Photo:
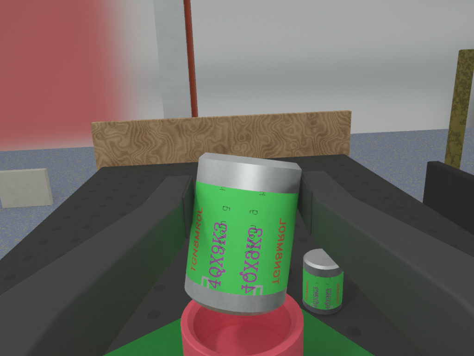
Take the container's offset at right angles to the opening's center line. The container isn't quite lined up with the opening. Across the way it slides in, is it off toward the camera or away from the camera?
toward

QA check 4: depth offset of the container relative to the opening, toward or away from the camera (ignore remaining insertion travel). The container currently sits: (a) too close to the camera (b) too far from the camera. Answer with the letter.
a

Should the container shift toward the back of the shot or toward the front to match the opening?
Toward the back

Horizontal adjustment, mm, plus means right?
2.4 mm

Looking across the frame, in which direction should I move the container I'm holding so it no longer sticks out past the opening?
To the right.

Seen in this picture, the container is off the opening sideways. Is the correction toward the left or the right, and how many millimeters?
Toward the right, 2.4 mm

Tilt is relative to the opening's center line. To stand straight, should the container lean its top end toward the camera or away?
toward

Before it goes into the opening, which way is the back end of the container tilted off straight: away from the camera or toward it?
The back end is tilted 14° away from the camera.

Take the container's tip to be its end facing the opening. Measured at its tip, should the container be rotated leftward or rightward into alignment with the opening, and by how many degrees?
Rightward, 9°
